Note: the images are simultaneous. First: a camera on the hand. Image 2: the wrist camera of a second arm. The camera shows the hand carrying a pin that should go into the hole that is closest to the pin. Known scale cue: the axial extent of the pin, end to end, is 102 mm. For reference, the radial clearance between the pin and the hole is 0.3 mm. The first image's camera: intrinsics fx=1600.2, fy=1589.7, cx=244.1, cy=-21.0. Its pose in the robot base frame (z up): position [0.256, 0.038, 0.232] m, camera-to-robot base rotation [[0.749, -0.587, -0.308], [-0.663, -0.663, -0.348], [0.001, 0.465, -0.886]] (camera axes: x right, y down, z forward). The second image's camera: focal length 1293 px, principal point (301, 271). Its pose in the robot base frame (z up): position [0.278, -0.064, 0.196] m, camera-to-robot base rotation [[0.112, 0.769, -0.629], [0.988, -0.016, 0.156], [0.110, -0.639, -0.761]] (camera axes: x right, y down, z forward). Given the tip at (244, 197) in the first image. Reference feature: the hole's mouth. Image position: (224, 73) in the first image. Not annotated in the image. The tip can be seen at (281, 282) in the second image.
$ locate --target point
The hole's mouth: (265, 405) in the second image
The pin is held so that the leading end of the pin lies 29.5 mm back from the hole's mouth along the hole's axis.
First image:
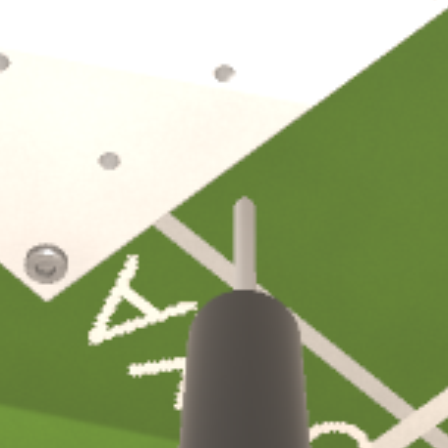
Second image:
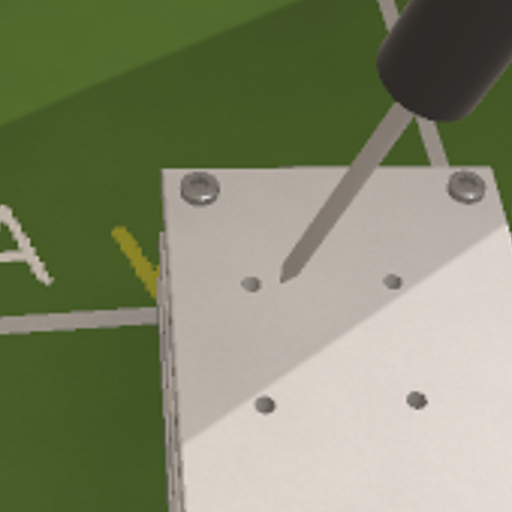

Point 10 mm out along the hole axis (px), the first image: (223, 114)
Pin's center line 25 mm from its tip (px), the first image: (244, 278)
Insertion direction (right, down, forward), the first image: [0.00, -0.46, 0.89]
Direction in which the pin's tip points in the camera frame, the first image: [0.00, -0.19, 0.98]
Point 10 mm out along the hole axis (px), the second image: (271, 361)
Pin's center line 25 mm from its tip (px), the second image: (363, 167)
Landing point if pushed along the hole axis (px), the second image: (259, 421)
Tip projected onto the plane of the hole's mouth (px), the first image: (244, 67)

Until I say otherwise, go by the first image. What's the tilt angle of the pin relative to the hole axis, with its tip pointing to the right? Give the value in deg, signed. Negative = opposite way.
0

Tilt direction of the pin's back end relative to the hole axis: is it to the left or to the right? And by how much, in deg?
0 deg

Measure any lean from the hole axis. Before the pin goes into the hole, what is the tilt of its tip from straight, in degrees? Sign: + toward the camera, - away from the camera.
-17°

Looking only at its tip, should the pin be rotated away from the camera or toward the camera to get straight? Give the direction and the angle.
Toward the camera, 17°

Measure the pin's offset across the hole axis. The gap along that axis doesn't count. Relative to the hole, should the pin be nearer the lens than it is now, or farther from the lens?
Farther

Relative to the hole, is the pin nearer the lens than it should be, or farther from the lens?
Nearer

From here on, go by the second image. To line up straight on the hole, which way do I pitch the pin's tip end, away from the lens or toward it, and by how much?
Toward the lens, 8°
